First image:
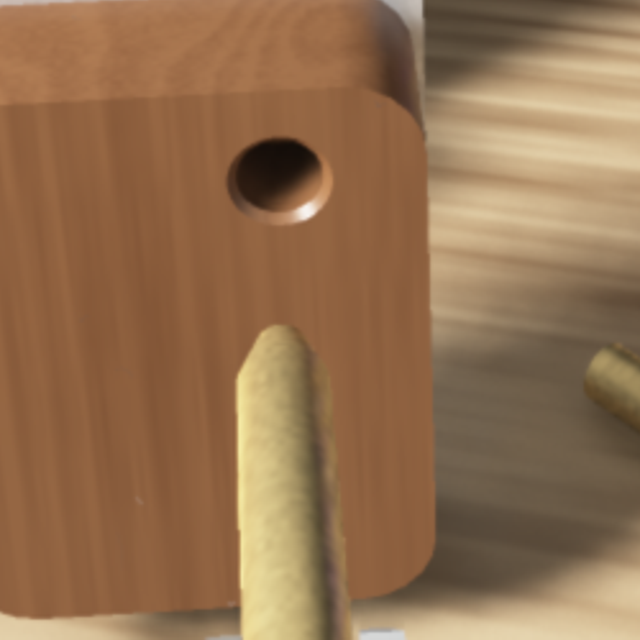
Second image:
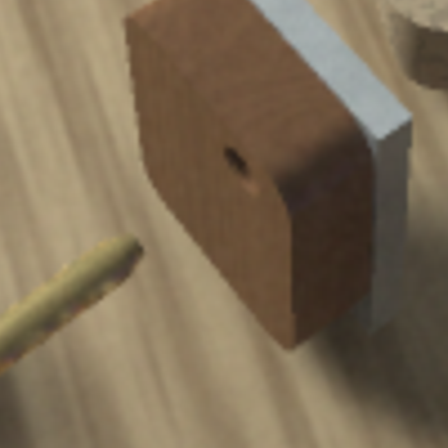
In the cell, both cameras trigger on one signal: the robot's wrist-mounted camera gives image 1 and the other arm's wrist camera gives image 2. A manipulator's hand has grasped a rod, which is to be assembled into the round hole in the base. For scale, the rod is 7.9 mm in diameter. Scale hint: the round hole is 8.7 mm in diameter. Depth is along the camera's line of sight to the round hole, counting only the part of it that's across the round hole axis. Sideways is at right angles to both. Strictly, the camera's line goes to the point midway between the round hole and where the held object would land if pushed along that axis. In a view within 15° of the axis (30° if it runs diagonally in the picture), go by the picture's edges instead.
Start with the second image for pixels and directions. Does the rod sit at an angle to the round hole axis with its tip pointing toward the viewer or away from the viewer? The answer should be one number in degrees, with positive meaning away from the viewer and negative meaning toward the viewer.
0

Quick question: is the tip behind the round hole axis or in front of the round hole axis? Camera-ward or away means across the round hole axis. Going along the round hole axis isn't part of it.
Behind

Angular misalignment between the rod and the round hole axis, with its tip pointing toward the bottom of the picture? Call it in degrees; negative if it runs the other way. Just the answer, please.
-2

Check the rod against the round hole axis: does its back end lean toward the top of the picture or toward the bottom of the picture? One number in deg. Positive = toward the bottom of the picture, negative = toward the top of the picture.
2
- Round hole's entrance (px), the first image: (279, 181)
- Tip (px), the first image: (281, 344)
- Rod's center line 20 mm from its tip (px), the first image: (291, 522)
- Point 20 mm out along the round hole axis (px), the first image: (280, 318)
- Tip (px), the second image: (137, 244)
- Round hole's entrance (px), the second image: (240, 169)
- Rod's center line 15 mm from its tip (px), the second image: (64, 297)
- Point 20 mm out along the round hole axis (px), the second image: (146, 233)
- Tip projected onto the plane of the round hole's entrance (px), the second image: (241, 173)
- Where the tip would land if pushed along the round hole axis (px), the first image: (280, 190)

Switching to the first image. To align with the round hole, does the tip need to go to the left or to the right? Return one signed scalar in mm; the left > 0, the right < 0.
0.1
